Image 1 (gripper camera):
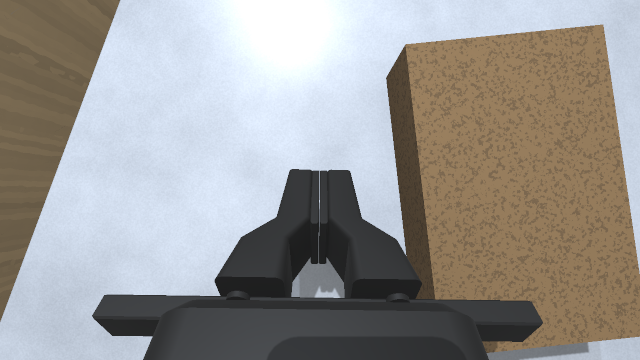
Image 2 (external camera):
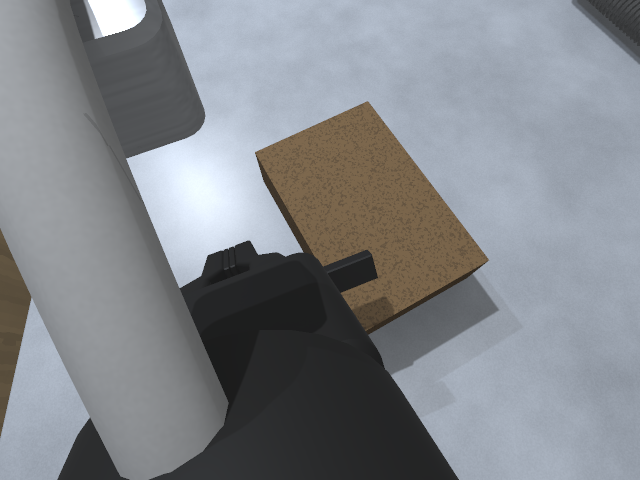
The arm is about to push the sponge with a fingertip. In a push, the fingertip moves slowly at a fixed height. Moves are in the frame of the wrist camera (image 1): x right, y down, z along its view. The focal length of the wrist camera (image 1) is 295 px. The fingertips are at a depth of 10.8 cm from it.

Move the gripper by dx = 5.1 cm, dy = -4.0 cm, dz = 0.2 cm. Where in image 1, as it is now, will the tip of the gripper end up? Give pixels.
[457, 84]

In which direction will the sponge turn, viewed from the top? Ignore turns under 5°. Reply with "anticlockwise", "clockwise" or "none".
clockwise
